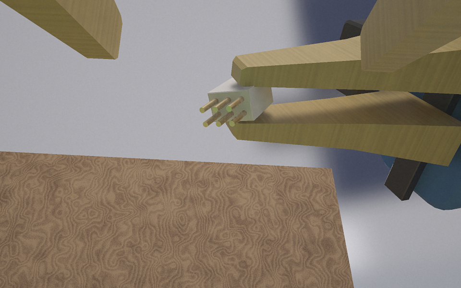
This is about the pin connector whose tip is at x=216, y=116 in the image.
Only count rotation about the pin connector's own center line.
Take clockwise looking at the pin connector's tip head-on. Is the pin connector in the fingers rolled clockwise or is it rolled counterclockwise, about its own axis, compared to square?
Counterclockwise
